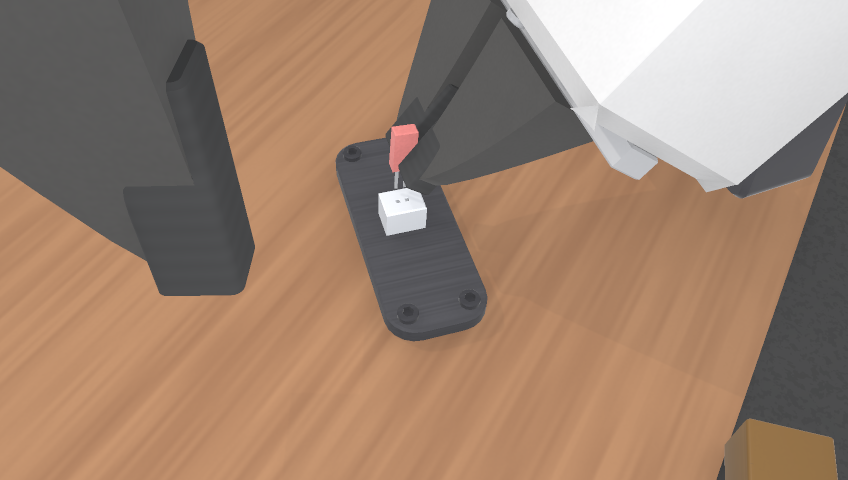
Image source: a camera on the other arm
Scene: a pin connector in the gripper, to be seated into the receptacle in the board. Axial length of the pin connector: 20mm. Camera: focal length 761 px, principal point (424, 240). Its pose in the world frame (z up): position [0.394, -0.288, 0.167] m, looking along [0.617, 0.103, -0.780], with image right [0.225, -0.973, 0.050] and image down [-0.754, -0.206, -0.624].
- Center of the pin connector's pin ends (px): (400, 186)
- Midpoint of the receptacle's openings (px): (402, 200)
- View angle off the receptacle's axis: 41.6°
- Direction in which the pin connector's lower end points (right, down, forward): [-0.09, 0.66, 0.75]
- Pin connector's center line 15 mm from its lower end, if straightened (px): (401, 146)
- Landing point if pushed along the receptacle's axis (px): (399, 190)
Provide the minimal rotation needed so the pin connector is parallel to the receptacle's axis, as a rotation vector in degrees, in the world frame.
[-1, -3, 0]
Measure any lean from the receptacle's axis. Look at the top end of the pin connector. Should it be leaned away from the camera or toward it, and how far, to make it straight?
Toward the camera, 2.6 degrees
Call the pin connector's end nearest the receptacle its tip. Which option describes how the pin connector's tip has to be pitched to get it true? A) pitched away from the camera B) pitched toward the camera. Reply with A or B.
A
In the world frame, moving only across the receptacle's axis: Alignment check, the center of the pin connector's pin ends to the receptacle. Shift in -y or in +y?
-y
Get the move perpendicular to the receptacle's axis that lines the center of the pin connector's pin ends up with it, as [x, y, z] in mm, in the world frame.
[-3.1, -1.5, 0.0]
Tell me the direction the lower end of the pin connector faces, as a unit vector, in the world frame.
[-0.05, 0.03, -1.00]
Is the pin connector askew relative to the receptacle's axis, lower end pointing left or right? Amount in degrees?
Left, 2.1°
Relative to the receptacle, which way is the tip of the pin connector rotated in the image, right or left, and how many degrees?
Left, 2.1 degrees
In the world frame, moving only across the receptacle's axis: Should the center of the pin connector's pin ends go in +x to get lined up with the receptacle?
No
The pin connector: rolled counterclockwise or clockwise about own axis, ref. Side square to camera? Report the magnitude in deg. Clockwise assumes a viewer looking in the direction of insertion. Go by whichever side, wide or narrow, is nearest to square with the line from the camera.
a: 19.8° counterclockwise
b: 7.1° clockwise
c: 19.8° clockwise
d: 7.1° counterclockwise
a
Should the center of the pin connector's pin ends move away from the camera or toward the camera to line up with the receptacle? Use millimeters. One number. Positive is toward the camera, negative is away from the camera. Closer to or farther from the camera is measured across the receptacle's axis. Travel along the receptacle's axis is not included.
3.3
